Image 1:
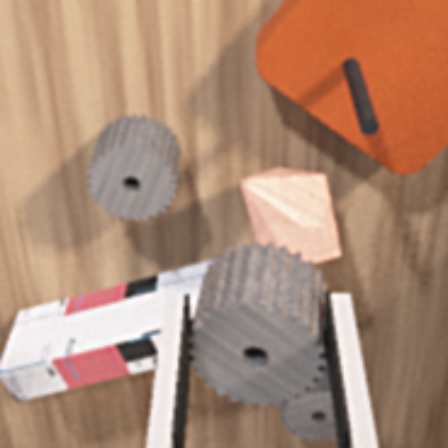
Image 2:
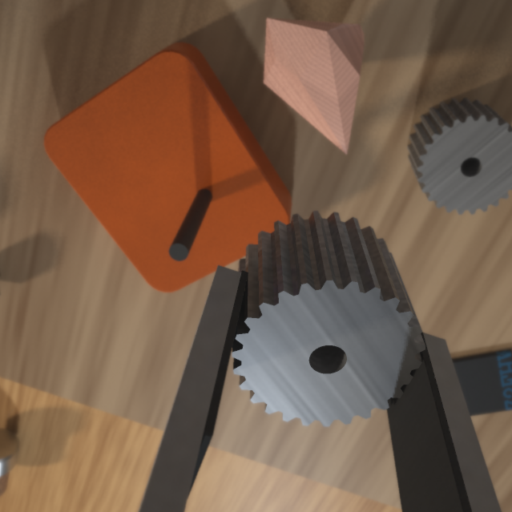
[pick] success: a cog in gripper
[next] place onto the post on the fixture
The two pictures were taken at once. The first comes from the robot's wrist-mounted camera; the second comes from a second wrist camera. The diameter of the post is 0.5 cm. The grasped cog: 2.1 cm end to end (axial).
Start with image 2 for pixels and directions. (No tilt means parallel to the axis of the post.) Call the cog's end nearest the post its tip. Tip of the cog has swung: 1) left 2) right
1
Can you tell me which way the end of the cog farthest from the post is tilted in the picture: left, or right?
Right
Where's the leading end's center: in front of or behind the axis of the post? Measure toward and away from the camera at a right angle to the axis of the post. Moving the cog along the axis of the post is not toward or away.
In front
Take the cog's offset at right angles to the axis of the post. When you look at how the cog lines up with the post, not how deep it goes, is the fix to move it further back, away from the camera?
Yes
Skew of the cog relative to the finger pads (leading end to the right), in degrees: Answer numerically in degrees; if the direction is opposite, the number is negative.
-6.5
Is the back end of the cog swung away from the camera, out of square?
Yes
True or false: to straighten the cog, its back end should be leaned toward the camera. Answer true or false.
true
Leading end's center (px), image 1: (264,291)
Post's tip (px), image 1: (369,126)
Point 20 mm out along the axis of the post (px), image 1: (382,169)
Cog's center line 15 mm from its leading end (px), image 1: (257,337)
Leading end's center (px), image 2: (315,281)
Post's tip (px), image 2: (178,252)
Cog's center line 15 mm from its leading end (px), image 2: (323,335)
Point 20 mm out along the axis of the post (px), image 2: (158,294)
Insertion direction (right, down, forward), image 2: [0.11, -0.45, 0.89]
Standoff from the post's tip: 34.1 mm
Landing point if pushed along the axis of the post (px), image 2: (315,206)
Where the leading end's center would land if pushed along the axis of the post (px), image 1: (260,205)
